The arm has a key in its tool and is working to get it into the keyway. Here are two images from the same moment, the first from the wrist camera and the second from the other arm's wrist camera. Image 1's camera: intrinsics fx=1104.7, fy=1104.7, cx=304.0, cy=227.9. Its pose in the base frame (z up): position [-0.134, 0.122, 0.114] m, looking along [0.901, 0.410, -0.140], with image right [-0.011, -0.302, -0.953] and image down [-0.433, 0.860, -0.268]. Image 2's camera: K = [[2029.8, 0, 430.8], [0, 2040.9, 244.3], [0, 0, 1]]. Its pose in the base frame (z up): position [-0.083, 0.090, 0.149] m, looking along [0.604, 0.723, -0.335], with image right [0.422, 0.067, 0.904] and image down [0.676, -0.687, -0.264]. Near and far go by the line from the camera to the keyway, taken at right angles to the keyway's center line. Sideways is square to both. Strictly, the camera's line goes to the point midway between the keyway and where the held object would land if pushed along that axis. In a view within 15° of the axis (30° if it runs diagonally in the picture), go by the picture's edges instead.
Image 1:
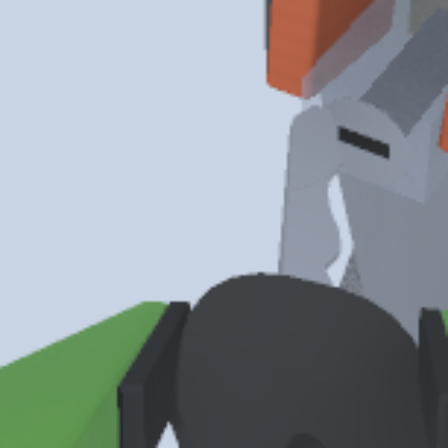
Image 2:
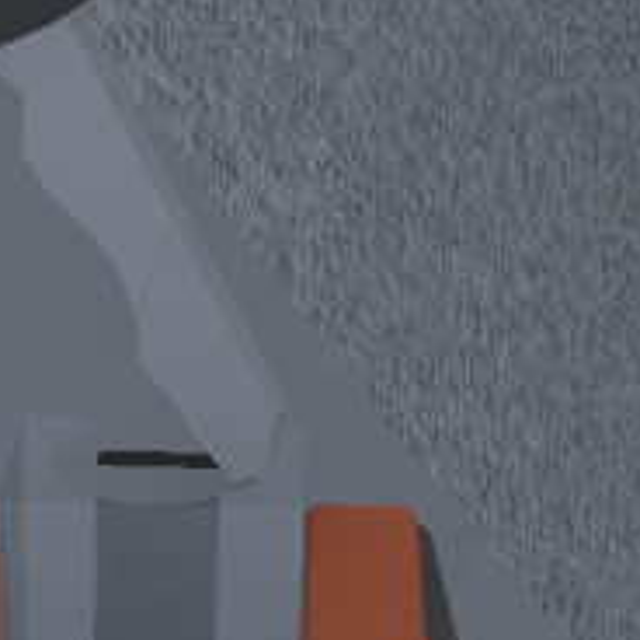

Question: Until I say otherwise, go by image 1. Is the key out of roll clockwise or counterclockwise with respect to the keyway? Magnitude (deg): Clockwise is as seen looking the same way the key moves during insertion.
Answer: 18° clockwise
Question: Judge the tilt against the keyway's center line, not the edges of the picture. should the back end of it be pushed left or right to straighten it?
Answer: left
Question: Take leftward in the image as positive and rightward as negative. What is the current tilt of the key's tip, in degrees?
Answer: 24°
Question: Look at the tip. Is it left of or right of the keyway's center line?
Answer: Left
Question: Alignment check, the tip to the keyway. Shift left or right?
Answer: Right
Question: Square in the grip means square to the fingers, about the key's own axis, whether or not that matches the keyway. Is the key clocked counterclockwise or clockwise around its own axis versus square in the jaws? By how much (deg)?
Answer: 18° clockwise
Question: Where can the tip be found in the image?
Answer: (319, 112)
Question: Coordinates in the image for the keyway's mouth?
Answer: (363, 142)
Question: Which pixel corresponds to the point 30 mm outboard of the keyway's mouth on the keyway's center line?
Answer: (228, 308)
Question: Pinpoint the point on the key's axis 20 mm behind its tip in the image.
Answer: (313, 234)
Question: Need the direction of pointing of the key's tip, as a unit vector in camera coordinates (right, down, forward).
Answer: [0.05, -0.73, 0.68]
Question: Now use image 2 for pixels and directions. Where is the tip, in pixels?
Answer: (254, 469)
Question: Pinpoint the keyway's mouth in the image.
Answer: (158, 459)
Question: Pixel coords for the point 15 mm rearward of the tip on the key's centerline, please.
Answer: (134, 242)
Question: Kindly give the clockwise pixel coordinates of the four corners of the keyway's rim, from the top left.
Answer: (99, 450), (220, 453), (218, 469), (95, 466)
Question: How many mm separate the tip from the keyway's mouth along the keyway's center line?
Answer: 0.7 mm
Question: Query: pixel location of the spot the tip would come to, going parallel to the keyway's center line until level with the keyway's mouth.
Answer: (254, 481)
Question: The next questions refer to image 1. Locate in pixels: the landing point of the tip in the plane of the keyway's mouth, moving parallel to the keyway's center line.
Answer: (322, 109)
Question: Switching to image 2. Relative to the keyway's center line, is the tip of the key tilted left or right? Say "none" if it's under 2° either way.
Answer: Right
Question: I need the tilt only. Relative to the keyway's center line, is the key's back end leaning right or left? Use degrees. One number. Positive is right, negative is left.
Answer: -28
